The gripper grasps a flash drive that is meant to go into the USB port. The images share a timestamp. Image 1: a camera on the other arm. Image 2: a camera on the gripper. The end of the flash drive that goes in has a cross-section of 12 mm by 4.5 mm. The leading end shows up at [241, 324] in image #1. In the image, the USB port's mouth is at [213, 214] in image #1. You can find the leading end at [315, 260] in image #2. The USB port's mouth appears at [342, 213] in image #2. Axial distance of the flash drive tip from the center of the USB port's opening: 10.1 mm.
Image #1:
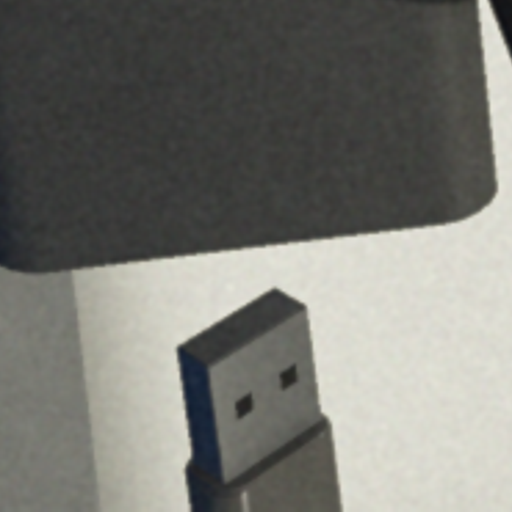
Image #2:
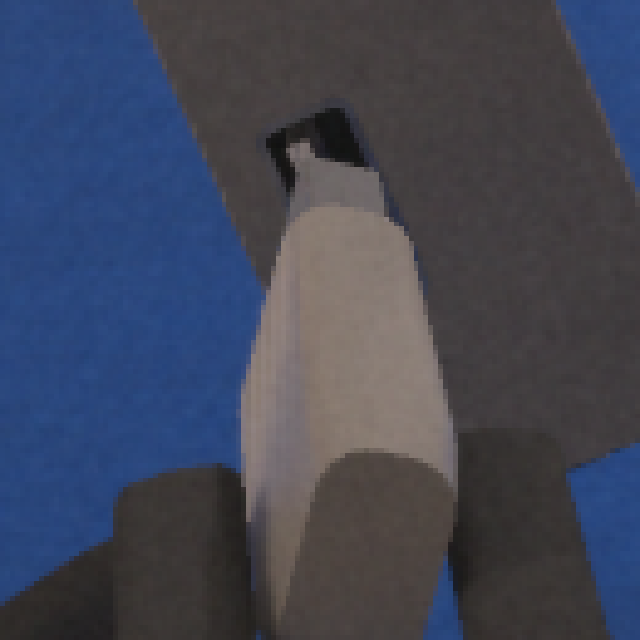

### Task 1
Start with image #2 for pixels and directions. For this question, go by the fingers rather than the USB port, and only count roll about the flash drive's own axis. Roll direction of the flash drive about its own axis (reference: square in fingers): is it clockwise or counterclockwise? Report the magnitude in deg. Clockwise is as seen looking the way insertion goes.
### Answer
22 degrees clockwise

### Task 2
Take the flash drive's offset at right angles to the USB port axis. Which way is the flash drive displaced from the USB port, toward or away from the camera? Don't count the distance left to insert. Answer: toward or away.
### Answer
toward

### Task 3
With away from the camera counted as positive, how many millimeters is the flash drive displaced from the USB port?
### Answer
-0.7 mm

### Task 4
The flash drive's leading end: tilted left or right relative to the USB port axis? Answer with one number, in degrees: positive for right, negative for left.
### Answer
0

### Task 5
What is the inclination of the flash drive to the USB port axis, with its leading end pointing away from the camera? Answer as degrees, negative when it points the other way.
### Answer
0

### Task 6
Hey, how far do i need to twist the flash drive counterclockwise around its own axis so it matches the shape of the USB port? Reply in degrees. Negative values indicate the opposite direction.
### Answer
37

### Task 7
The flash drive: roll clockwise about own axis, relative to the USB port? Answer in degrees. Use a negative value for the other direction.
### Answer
37
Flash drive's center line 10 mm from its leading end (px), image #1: [255, 422]
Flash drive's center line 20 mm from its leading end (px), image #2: [333, 383]
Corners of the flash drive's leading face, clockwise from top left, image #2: [303, 153], [380, 171], [328, 367], [252, 349]
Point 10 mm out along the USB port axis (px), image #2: [352, 266]
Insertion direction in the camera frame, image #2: [0.01, -0.16, 0.99]
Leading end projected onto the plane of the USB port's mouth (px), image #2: [308, 206]
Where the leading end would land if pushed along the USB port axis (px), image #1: [227, 223]
